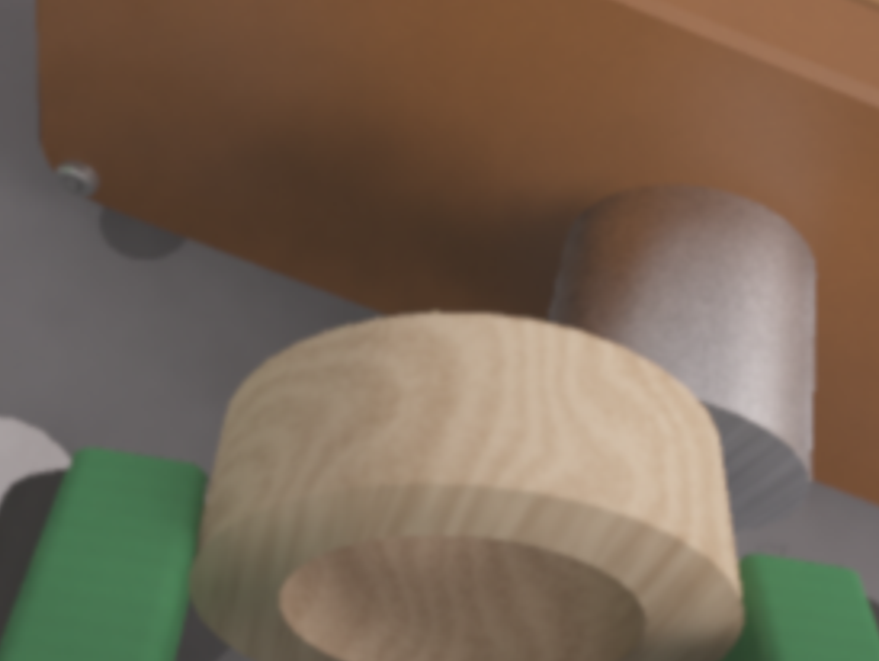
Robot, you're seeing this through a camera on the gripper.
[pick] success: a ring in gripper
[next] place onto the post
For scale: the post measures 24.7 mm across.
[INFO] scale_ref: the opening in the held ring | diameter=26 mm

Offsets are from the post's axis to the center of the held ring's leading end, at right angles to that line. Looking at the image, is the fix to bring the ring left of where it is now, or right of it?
The fix is to bring it right.
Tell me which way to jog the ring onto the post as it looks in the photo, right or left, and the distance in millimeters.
Right, 16 millimeters
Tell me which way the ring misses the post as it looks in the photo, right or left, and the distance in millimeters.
Left, 16 millimeters
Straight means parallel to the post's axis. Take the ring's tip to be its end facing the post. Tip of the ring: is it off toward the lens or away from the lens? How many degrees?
Away from the lens, 4°
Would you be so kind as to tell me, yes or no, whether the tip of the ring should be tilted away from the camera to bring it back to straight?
No
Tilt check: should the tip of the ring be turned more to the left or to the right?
right
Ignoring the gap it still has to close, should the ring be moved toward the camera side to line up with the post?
No
